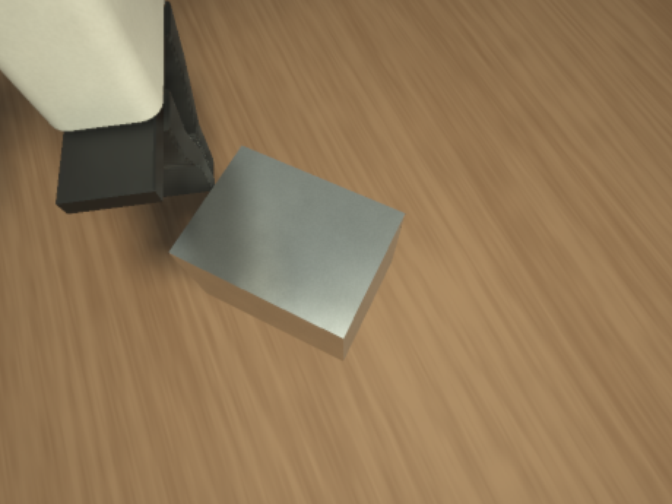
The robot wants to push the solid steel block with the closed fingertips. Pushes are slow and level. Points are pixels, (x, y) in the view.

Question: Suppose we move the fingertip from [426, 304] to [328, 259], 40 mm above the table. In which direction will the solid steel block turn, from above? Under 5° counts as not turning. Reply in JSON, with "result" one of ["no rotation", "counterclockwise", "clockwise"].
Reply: {"result": "no rotation"}

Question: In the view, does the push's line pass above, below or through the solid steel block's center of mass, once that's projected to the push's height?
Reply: Through it

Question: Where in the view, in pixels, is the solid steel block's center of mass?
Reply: [294, 257]

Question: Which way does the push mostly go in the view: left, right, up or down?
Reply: left
